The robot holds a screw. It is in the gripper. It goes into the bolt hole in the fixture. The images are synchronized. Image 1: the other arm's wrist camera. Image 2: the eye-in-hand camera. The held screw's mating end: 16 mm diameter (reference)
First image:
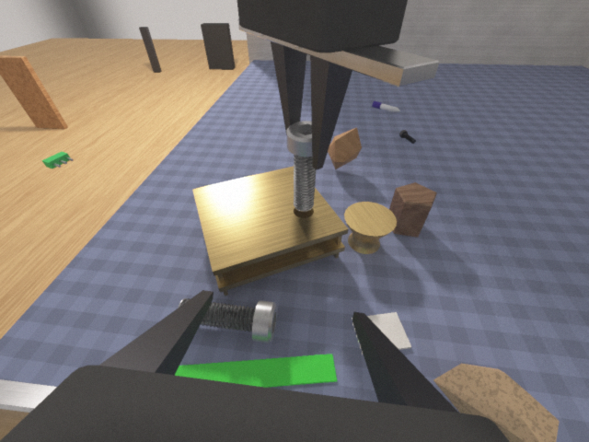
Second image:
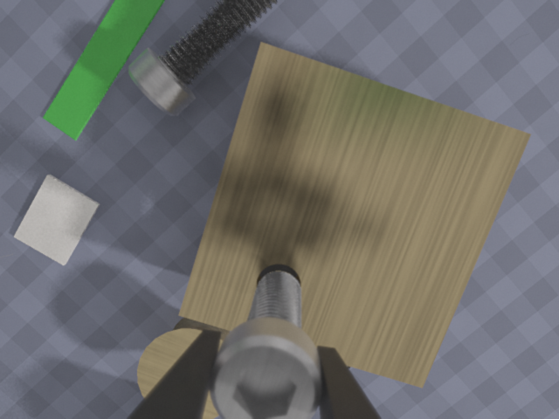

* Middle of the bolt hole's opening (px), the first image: (303, 211)
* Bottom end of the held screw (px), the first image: (303, 205)
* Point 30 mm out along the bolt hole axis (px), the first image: (304, 179)
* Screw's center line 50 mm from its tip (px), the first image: (305, 147)
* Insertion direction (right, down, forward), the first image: [0.02, 0.72, 0.70]
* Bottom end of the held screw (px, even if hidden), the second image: (278, 291)
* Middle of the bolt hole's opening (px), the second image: (278, 285)
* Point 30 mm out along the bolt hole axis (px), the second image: (278, 321)
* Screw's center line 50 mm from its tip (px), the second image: (268, 363)
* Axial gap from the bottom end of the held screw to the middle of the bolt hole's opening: 6.4 mm
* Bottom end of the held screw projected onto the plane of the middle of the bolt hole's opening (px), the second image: (278, 285)
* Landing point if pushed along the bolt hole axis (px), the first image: (303, 211)
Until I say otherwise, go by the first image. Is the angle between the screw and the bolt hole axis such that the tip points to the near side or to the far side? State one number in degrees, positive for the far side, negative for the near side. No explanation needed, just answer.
+3
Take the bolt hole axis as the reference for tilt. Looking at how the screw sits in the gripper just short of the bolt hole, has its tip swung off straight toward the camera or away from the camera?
Its tip has swung 3° away from the camera.
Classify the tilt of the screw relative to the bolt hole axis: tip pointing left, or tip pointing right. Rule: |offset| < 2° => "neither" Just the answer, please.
neither
